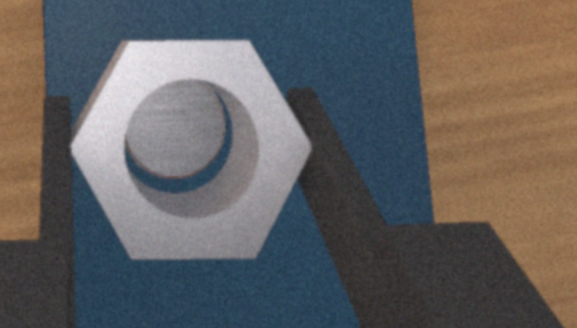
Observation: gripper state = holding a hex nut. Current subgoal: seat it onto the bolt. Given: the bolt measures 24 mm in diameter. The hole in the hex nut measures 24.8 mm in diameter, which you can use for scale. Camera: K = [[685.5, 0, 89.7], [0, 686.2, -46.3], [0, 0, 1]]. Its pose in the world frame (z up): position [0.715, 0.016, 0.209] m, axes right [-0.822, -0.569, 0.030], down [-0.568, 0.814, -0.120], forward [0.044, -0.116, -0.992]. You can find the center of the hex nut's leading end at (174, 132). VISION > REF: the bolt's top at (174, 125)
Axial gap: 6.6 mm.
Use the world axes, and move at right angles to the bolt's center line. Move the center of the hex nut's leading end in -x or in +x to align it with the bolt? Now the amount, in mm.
0.4 mm -x
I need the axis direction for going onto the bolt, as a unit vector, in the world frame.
[0.00, 0.00, -1.00]
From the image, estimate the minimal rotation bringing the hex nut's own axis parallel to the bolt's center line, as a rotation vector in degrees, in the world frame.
[0, 0, 0]
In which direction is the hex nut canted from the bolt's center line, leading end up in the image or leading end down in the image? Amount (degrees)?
0°
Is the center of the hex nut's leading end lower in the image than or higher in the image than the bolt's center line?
Lower
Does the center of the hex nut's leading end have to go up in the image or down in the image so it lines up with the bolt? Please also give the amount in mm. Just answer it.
0.7 mm up
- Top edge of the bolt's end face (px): (173, 75)
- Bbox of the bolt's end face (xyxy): [125, 75, 222, 176]
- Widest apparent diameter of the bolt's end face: 101 px
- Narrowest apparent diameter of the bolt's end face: 97 px
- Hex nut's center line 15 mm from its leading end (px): (186, 143)
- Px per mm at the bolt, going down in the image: 4.6
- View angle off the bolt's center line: 11°
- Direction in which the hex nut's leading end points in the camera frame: [-0.03, 0.12, 0.99]
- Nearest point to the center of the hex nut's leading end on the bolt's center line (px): (178, 129)
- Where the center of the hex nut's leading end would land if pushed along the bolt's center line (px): (170, 128)
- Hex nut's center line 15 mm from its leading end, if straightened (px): (186, 143)
